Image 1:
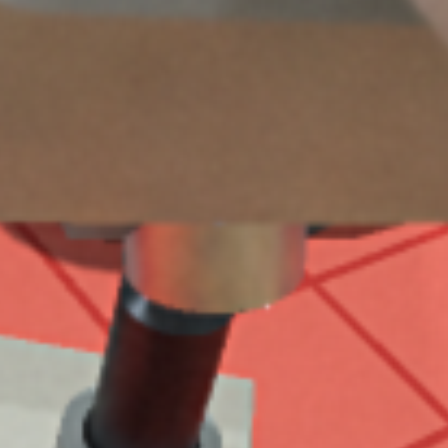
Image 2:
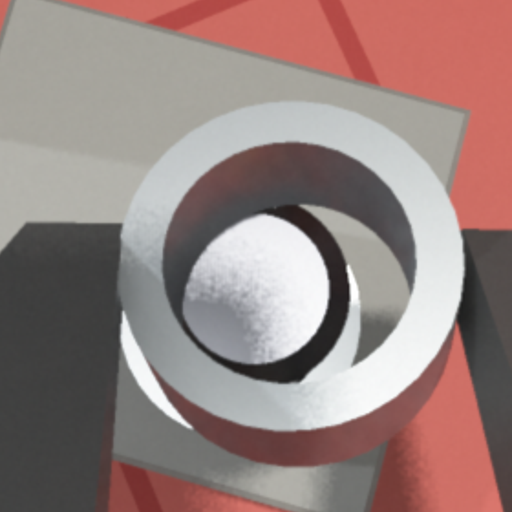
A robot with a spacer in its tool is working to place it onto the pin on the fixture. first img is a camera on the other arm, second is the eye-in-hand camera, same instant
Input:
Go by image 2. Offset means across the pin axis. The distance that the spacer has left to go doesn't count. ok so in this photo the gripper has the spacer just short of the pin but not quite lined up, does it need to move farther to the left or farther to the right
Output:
farther to the left
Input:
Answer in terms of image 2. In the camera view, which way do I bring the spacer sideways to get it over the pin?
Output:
To the left
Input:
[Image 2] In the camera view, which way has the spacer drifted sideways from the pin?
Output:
To the right
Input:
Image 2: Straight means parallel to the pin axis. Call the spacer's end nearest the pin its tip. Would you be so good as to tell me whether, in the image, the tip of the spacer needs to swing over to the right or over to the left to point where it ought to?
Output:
It needs to swing 6° over to the left.
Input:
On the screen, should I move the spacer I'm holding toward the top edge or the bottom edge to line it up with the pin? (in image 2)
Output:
top
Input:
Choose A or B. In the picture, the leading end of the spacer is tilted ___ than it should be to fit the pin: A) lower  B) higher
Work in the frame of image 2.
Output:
A
